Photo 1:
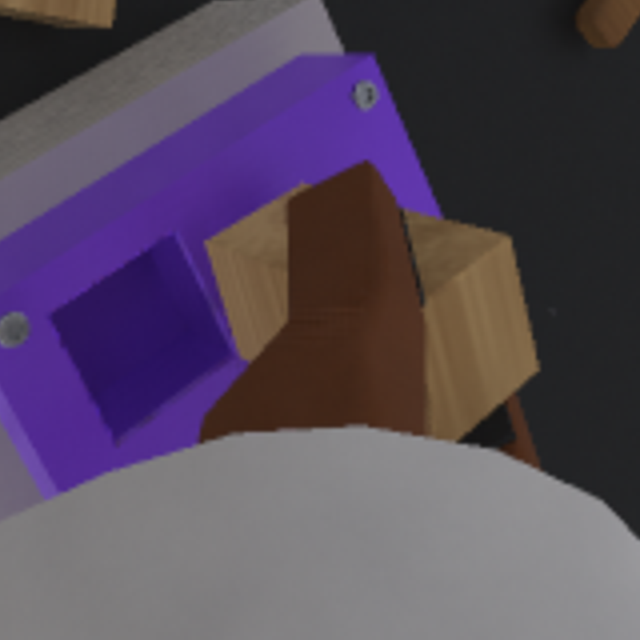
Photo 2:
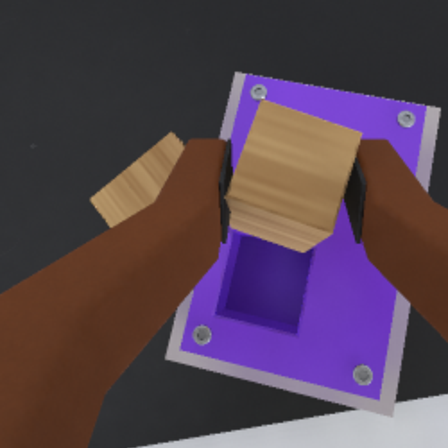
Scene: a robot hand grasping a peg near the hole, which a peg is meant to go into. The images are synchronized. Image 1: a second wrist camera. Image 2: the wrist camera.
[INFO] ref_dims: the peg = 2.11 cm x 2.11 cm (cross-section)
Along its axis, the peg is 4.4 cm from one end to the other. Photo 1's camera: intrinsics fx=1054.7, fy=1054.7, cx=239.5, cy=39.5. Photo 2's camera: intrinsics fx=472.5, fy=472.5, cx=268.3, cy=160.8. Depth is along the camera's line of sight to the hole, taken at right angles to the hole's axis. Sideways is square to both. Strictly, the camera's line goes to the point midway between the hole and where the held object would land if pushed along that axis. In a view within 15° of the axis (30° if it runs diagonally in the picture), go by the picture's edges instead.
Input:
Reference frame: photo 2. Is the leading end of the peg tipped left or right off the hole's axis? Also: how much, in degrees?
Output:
left, 7.8°
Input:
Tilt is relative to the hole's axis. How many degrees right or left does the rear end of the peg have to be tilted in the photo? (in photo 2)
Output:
7.8° left.
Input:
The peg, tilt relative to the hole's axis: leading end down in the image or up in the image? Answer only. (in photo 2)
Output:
down
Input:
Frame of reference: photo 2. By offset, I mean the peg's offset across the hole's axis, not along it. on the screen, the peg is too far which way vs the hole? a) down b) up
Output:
b
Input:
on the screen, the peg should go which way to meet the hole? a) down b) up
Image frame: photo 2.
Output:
a
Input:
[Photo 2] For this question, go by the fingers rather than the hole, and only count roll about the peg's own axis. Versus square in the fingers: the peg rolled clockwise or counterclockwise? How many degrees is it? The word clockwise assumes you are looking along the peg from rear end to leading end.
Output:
clockwise, 18.6°
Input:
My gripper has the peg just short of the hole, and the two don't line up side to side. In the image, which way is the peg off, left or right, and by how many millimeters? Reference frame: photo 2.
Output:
Right, 4.6 mm
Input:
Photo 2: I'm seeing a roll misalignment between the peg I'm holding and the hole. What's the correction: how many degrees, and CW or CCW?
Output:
6.2° CCW
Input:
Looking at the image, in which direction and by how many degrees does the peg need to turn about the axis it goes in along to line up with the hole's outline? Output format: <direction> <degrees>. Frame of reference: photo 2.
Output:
counterclockwise 6.2
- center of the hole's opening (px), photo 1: (146, 335)
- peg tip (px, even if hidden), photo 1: (269, 267)
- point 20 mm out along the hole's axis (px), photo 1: (202, 368)
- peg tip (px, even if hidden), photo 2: (278, 204)
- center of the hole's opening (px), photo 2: (264, 281)
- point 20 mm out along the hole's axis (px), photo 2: (256, 285)
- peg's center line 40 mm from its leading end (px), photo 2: (293, 168)
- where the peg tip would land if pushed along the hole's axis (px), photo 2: (279, 207)
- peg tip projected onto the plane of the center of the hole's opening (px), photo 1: (250, 260)
